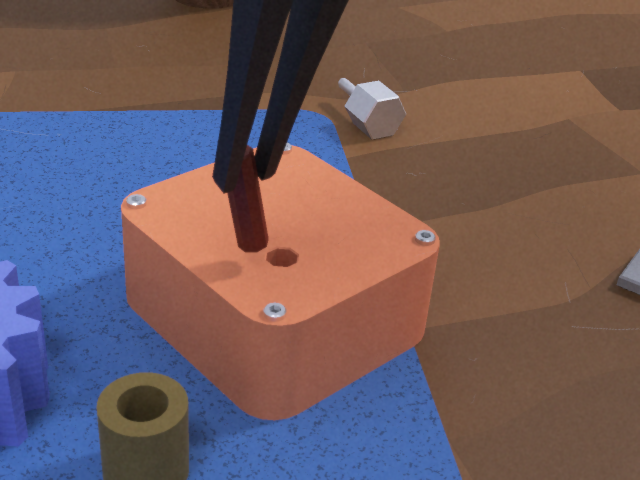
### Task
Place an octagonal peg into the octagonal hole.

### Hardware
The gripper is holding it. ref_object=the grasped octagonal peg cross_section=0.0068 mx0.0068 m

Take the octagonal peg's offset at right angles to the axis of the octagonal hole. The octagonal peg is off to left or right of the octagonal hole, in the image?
Left

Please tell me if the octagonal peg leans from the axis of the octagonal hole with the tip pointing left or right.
Right

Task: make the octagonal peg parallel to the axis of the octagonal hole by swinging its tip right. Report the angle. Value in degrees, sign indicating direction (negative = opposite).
-9.8

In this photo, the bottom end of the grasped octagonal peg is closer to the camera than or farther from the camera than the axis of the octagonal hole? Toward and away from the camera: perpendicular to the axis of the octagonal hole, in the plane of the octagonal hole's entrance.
Closer

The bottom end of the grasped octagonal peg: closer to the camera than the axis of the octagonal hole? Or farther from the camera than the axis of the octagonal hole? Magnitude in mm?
3.6 mm closer

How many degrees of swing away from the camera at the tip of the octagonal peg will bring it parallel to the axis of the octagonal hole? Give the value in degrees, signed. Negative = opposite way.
-4.3

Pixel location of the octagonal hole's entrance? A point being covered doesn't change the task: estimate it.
[281, 256]

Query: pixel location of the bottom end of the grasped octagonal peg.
[253, 244]

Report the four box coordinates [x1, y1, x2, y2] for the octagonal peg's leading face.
[240, 236, 266, 252]

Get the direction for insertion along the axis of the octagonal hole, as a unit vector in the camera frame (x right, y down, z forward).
[-0.07, 0.82, 0.57]

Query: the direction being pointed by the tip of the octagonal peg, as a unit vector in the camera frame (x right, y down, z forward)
[0.10, 0.77, 0.63]

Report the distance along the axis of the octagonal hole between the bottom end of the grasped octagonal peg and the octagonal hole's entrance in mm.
5.6 mm

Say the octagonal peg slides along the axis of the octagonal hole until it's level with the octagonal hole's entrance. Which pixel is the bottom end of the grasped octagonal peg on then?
[252, 264]
